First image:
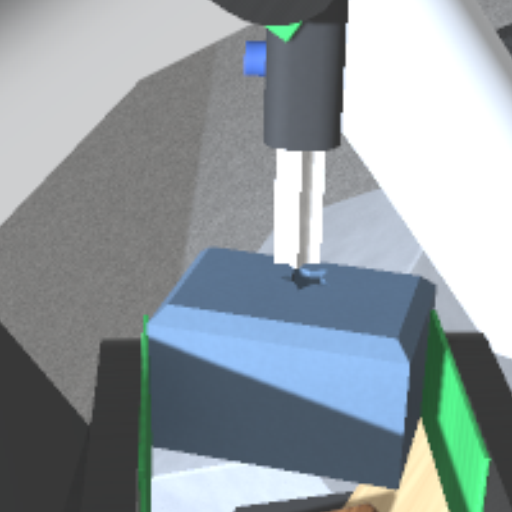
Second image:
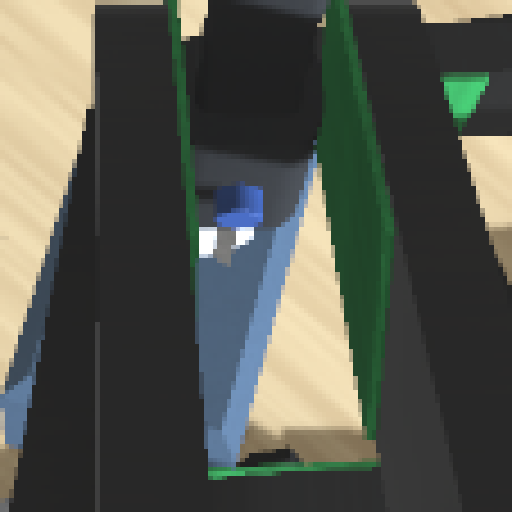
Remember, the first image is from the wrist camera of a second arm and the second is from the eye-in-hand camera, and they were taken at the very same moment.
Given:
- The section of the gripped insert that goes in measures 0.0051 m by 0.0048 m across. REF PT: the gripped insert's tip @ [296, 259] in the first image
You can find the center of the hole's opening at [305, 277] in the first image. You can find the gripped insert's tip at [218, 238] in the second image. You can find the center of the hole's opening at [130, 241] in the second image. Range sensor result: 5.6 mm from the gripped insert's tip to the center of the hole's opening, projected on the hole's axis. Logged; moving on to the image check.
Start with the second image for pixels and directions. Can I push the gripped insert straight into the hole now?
No. Roll the gripped insert 15° clockwise, as seen from its back end. Shift the gripped insert 7.0 mm left and 0.6 mm farther from the camera. Then push it straight in.
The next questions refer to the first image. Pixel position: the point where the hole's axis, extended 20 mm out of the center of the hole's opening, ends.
[313, 113]
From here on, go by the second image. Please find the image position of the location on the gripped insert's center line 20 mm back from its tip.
[235, 151]
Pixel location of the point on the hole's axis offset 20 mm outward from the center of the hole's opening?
[138, 157]
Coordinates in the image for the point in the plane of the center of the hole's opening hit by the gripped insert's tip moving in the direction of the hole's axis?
[213, 260]
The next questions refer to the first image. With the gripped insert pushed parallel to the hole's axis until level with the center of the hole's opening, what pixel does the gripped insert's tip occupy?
[294, 304]
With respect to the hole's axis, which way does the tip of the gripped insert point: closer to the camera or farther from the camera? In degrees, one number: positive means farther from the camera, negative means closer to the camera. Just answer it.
0
